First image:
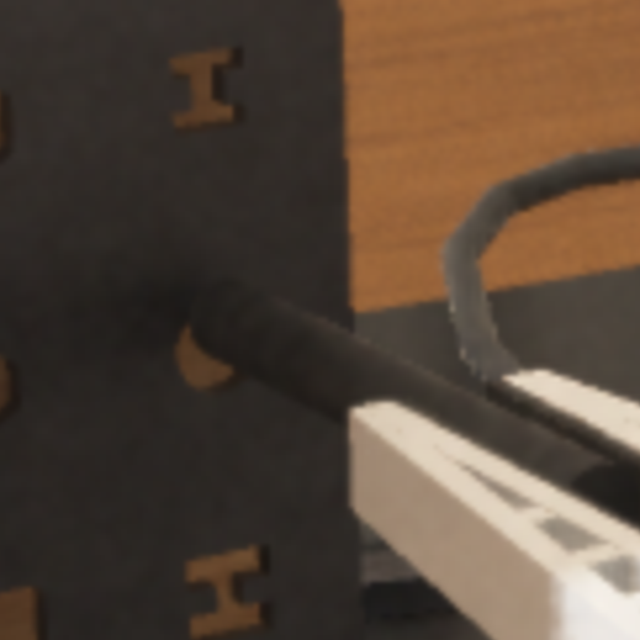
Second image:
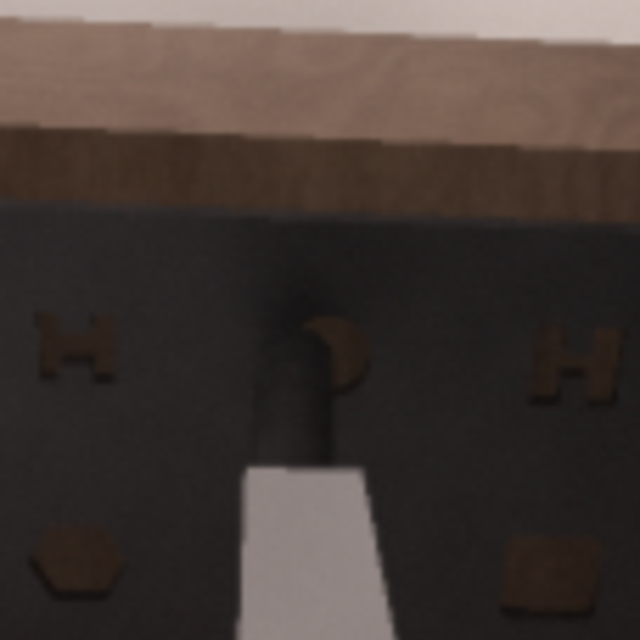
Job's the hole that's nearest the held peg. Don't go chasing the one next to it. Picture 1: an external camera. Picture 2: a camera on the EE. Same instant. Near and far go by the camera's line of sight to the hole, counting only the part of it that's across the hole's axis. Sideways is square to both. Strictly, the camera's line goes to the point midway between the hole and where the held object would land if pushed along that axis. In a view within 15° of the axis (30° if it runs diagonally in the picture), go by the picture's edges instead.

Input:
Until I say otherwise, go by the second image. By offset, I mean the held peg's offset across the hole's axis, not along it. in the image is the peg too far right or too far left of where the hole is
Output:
too far left

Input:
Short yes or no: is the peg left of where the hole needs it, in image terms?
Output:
Yes

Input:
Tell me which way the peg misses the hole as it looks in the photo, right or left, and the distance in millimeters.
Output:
Left, 3 millimeters
